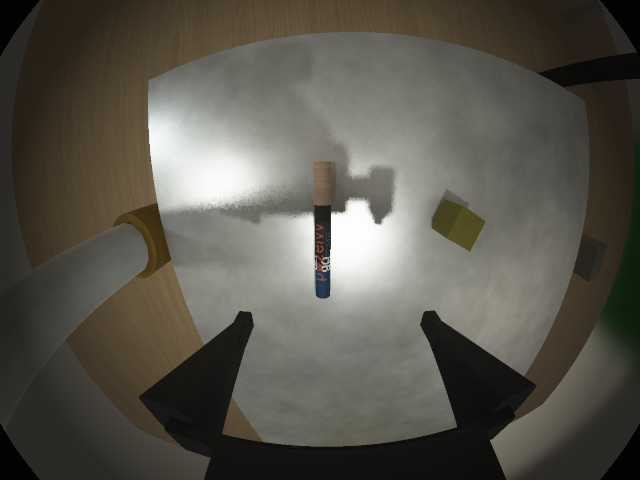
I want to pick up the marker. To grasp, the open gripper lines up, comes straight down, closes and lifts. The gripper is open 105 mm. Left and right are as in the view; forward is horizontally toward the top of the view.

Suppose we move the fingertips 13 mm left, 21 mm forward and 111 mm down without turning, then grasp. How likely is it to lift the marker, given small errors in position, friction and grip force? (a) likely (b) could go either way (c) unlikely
a

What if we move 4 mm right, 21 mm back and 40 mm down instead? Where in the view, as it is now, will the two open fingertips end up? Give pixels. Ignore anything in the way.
(275, 310) and (404, 309)

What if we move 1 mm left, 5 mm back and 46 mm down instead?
(268, 288) and (399, 288)
